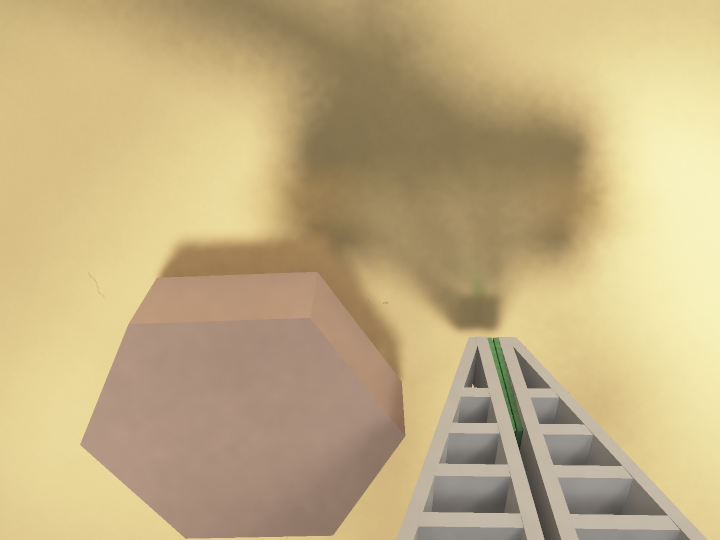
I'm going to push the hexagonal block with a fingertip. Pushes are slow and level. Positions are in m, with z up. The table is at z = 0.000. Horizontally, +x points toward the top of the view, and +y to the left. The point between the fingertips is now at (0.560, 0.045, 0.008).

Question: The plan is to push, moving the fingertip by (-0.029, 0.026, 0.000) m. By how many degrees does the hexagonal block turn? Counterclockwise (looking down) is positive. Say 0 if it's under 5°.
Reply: -25

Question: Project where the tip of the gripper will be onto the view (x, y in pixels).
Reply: (368, 451)

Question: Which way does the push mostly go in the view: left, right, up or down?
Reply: left
